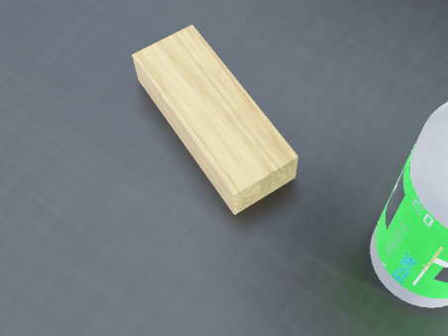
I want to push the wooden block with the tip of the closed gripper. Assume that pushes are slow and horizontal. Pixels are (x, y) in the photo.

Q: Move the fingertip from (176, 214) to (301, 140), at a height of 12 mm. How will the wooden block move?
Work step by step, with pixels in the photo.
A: In the photo, it goes mostly right.
The center of mass is at (212, 115).
The push's line passes below the center of mass.
Pushing right, below the center of mass, turns it counterclockwise.
Answer: It slides, and turns counterclockwise by about 45° (seen from above).
